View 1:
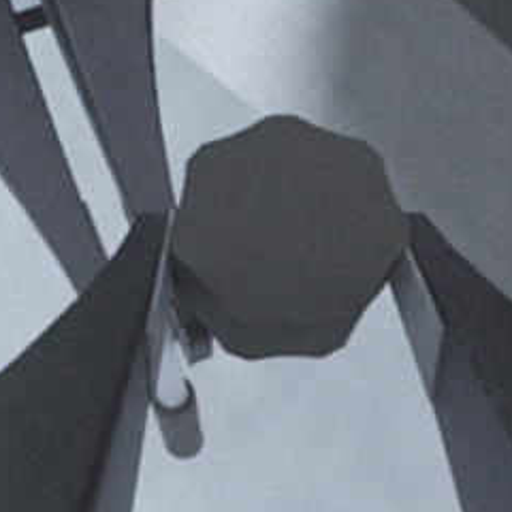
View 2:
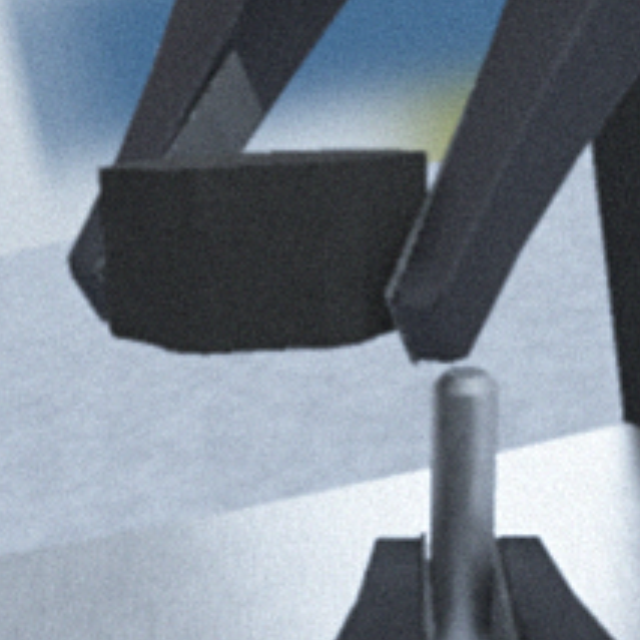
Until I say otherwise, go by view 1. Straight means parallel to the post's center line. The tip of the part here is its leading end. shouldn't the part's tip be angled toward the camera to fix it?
yes

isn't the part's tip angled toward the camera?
no

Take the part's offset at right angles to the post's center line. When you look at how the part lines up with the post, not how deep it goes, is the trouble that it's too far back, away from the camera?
No

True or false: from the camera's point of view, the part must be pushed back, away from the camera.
True

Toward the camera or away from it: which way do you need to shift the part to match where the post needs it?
Away

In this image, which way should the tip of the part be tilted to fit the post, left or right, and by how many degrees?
Right, 3 degrees

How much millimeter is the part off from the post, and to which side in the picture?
20.1 mm to the right

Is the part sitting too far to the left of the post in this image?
No

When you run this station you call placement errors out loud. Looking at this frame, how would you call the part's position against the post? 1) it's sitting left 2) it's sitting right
2
